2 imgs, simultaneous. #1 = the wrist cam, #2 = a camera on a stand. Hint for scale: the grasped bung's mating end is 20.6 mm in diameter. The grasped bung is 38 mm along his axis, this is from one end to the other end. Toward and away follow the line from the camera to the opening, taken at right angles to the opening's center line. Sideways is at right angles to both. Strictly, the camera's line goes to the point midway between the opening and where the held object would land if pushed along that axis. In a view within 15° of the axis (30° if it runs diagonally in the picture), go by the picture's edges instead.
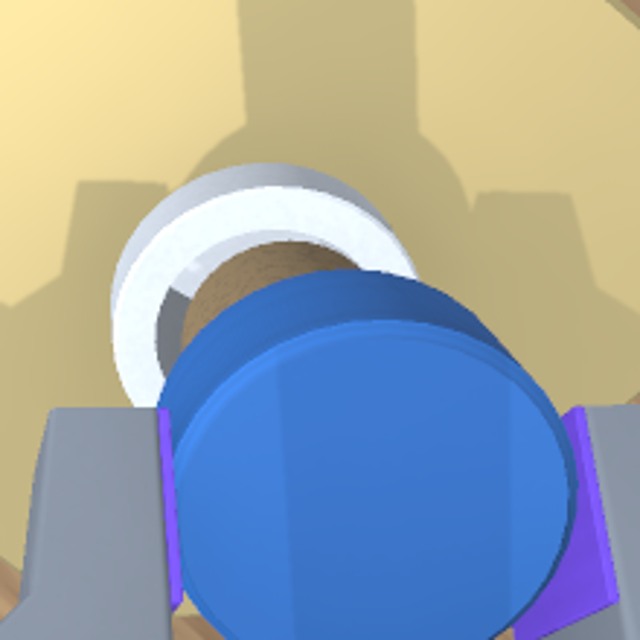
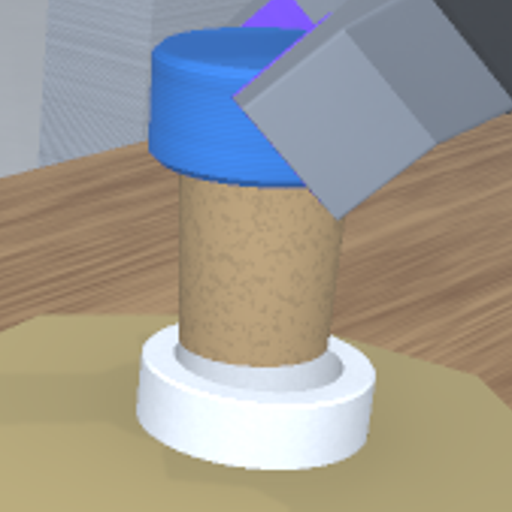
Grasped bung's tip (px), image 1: (283,336)
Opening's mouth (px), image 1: (268,335)
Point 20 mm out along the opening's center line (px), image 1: (297,425)
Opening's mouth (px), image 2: (258,358)
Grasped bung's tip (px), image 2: (253,340)
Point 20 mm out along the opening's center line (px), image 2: (276,209)
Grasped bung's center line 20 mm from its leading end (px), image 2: (263,189)
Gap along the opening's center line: 2 mm
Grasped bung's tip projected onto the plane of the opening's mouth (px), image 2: (251,355)
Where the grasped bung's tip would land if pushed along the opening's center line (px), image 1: (280,329)
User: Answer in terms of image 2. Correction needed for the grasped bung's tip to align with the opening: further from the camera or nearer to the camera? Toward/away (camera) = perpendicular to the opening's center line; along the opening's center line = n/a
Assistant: Nearer
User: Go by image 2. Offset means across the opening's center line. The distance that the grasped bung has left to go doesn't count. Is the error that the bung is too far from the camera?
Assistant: Yes
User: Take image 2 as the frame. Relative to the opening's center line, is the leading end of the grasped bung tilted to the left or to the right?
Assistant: Right
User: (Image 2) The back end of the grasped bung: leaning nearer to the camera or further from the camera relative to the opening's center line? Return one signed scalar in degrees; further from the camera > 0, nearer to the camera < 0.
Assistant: 1
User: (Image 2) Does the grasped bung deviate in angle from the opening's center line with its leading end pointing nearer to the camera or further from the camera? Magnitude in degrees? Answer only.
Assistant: Nearer, 1°
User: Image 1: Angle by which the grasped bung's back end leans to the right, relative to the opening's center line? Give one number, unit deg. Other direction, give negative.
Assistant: 2
